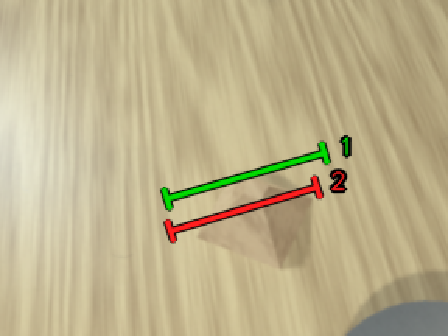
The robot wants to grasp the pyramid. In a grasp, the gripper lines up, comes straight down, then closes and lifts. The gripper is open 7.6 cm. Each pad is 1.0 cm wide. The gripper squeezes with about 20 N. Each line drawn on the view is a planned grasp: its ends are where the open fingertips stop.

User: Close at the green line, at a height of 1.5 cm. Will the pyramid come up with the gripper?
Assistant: No.
